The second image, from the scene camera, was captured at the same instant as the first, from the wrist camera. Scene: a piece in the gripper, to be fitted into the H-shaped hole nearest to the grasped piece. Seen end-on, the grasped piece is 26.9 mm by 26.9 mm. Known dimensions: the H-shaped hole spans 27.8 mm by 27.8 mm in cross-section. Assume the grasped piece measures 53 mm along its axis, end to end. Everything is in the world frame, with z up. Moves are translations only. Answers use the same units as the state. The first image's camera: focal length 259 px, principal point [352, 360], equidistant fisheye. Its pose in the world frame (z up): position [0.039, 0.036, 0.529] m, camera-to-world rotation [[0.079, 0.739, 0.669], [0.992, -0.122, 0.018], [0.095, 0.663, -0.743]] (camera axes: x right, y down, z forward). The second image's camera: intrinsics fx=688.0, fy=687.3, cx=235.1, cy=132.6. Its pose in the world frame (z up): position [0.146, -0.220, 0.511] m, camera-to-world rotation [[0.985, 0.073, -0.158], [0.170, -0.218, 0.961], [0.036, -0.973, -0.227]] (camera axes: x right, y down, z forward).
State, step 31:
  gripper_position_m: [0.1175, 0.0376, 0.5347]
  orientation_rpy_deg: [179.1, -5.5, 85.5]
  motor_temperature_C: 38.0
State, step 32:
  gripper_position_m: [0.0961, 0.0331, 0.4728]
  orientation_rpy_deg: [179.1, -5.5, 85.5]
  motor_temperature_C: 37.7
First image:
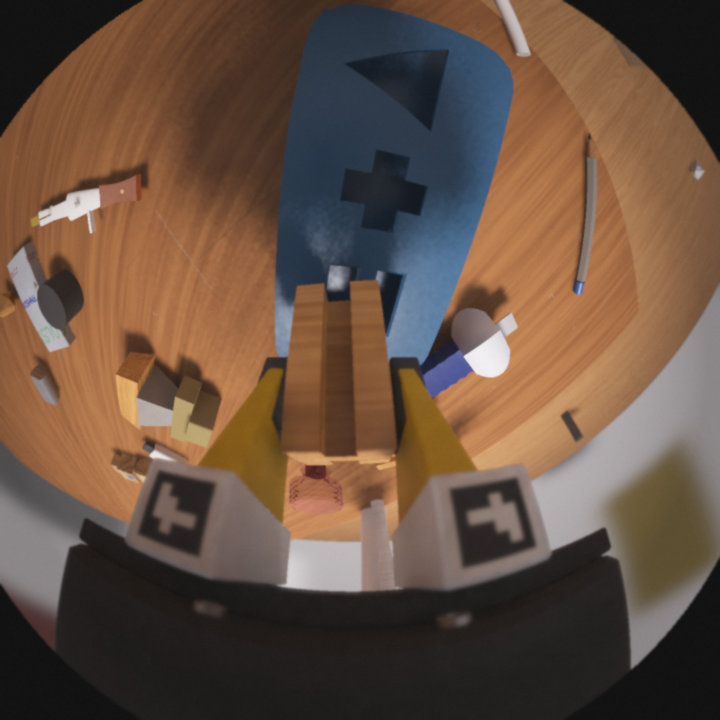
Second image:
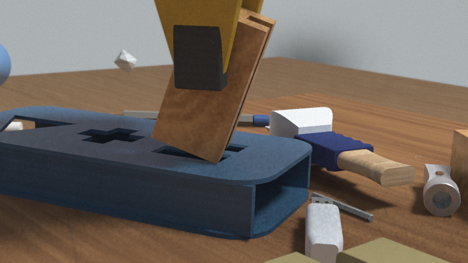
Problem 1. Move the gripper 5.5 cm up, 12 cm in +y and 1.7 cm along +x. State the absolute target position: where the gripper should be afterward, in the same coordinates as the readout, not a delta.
[0.1131, 0.1531, 0.5278]
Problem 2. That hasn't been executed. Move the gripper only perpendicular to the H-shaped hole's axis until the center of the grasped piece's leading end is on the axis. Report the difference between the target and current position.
[0.0018, 0.0081, 0.0000]
